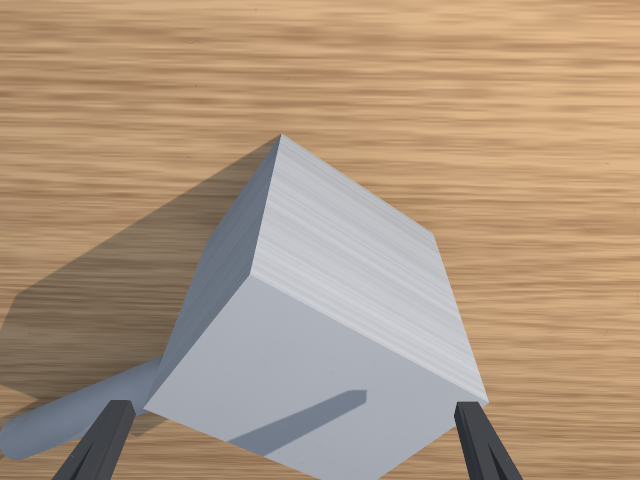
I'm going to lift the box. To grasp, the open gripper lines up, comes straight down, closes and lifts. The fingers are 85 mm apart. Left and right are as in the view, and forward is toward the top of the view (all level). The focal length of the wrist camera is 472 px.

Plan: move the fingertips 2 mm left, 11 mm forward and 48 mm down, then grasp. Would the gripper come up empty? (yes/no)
yes

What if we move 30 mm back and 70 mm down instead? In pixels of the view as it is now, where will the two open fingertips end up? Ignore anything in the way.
[206, 310] and [406, 310]
